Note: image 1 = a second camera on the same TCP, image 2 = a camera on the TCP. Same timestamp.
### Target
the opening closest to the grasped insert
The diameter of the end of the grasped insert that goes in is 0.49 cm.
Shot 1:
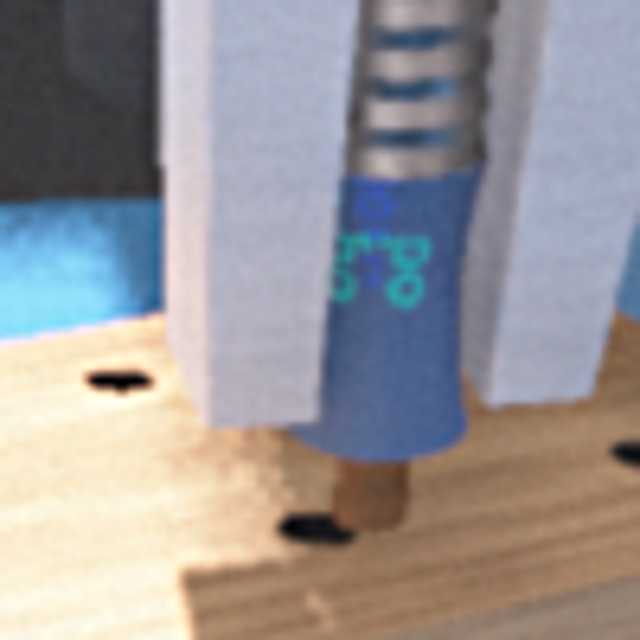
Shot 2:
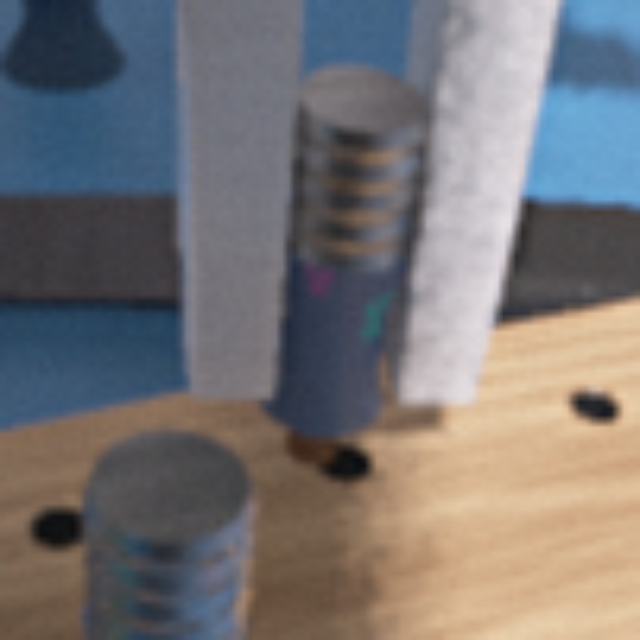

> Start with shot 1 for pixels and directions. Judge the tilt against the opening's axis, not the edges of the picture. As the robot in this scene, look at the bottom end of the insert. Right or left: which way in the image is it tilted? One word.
right
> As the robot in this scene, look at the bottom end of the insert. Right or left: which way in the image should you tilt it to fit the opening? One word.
left
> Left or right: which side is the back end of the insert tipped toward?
Left
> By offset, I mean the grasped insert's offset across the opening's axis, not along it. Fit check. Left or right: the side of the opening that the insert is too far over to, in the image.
Right
